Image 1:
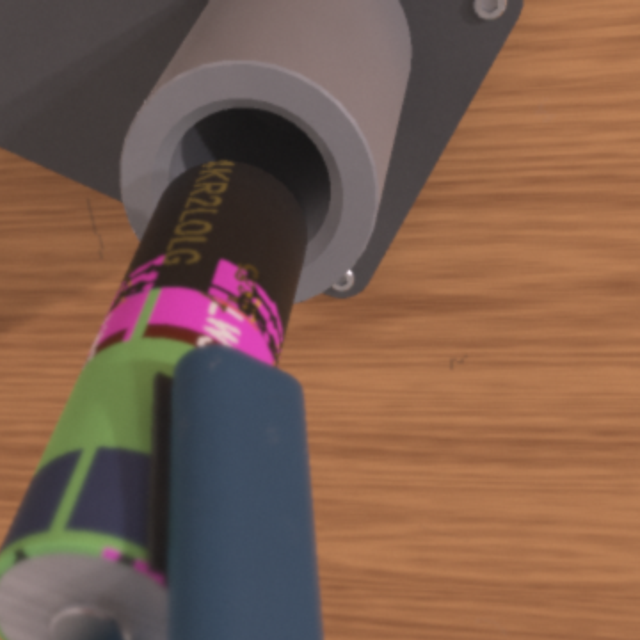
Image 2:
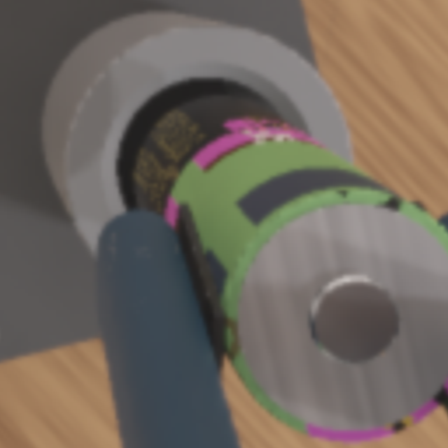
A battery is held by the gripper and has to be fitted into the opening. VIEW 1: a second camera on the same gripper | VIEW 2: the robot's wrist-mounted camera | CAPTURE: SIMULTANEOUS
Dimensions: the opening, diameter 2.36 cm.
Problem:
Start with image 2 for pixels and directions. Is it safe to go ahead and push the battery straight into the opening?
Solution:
Yes. It's lined up and straight, so push it straight in.
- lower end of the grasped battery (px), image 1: (230, 233)
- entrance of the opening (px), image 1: (245, 195)
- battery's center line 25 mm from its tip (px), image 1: (193, 340)
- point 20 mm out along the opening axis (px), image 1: (215, 267)
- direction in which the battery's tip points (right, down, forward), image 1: [0.20, -0.70, 0.69]
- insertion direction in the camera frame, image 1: [0.23, -0.68, 0.70]
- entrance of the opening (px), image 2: (209, 169)
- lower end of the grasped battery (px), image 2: (219, 180)
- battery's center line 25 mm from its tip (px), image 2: (255, 218)
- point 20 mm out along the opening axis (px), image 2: (234, 190)
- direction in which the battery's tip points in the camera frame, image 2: [0.01, -0.07, 1.00]
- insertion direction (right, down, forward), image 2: [0.01, -0.04, 1.00]
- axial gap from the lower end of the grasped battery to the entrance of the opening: 1.04 cm
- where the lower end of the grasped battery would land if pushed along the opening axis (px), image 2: (207, 170)
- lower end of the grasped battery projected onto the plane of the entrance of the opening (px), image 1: (245, 197)
